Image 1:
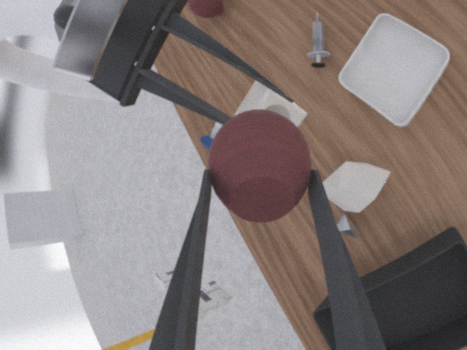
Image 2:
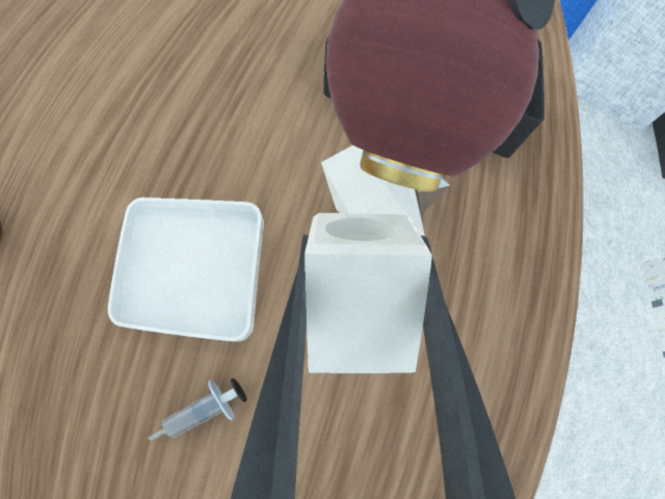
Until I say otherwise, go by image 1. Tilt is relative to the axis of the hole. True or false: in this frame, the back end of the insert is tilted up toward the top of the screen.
False

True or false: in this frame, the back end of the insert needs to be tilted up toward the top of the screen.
True

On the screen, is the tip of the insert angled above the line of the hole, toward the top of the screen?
Yes

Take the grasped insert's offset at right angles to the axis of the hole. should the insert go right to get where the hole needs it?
yes

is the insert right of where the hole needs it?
no

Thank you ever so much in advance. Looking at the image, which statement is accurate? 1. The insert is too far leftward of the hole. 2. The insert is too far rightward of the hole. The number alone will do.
1

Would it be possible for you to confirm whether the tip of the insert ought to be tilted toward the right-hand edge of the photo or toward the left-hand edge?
It ought to be tilted toward the left-hand edge.

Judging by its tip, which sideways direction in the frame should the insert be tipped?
Left
